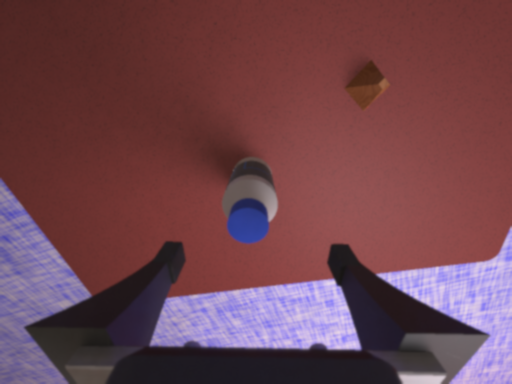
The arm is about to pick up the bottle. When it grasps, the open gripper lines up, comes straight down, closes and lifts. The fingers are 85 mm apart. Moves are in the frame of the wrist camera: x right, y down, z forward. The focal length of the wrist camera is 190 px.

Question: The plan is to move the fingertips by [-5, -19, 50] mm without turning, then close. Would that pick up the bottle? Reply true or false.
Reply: true
